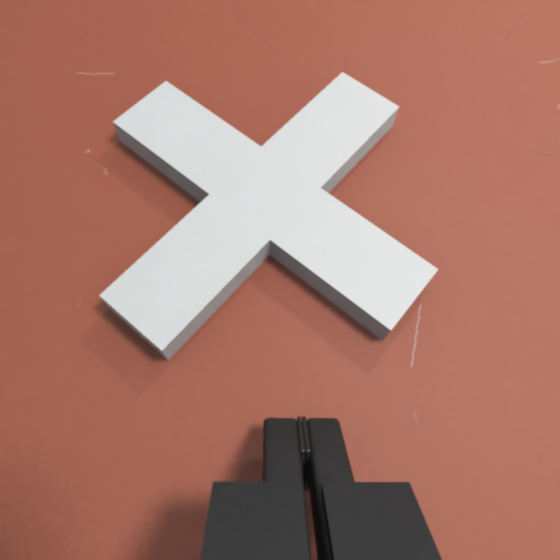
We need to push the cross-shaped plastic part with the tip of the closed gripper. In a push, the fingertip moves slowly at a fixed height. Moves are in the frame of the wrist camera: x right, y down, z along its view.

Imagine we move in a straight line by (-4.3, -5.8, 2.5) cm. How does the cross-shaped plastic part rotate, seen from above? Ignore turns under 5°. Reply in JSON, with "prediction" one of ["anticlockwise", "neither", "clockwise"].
{"prediction": "clockwise"}

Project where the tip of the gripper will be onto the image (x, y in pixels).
(173, 245)

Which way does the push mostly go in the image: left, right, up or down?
up

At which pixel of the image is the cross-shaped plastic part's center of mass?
(265, 199)

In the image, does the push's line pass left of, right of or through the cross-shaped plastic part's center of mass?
Left of it

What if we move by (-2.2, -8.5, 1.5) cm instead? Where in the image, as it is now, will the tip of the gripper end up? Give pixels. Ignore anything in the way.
(231, 160)
